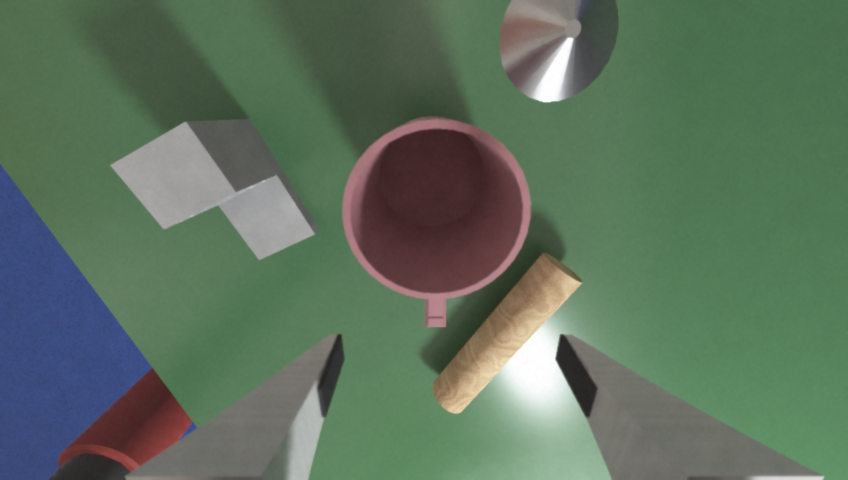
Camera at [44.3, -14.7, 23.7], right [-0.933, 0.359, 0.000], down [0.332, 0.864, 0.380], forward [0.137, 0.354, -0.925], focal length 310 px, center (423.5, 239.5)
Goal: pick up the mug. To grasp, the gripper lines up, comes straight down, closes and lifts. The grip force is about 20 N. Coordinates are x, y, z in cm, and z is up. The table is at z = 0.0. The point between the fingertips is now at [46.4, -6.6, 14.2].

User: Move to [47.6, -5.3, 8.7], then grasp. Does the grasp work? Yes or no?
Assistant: Yes

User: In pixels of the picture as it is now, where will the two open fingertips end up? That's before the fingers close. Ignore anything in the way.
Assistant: [358, 301] and [501, 301]

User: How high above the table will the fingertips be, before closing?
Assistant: 8.7 cm

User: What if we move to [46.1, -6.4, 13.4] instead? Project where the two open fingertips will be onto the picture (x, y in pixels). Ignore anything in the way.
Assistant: [358, 333] and [557, 333]

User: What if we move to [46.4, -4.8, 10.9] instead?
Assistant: [375, 327] and [538, 327]

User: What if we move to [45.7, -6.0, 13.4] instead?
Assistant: [369, 338] and [567, 338]

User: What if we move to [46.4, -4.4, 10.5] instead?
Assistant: [380, 329] and [537, 329]
